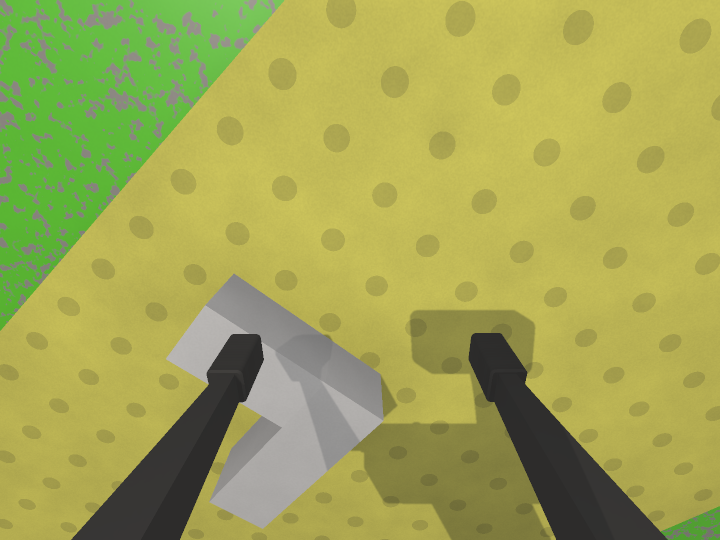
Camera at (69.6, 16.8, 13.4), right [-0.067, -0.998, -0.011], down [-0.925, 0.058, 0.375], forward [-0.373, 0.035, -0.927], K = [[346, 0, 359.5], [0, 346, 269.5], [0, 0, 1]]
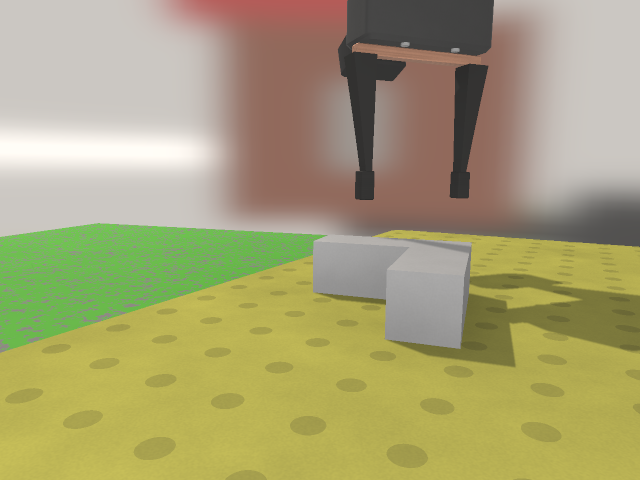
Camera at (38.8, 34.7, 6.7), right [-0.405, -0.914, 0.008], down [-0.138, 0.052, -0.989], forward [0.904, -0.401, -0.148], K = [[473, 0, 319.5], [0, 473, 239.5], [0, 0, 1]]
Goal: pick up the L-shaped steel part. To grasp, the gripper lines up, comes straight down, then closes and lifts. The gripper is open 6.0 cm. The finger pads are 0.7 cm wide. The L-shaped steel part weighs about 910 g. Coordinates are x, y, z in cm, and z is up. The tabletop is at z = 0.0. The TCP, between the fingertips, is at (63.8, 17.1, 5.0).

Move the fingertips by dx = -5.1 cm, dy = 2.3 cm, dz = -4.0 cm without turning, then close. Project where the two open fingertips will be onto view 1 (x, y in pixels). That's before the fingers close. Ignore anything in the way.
(256, 393) and (387, 393)

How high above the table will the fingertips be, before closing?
1.0 cm

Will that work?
Yes.

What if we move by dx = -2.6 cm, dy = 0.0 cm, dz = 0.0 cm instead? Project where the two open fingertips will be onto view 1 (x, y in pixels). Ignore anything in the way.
(276, 416) and (465, 416)

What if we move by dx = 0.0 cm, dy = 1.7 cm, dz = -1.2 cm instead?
(221, 328) and (406, 328)

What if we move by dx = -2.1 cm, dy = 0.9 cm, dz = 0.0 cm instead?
(244, 405) and (435, 405)

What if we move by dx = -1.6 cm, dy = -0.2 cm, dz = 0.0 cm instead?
(277, 391) and (471, 391)

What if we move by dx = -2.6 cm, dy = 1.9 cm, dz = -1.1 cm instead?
(230, 392) and (401, 392)

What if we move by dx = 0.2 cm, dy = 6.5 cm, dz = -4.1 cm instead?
(132, 293) and (279, 292)

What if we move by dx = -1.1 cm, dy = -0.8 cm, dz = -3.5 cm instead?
(311, 319) and (463, 318)

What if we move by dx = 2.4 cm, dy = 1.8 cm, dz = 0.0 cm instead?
(181, 274) and (405, 273)
